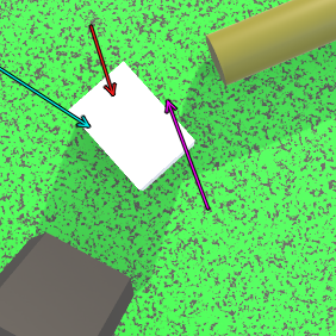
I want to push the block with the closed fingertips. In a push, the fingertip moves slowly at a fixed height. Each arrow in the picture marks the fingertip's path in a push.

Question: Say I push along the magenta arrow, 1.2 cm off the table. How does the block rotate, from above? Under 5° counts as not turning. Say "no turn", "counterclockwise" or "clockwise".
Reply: counterclockwise
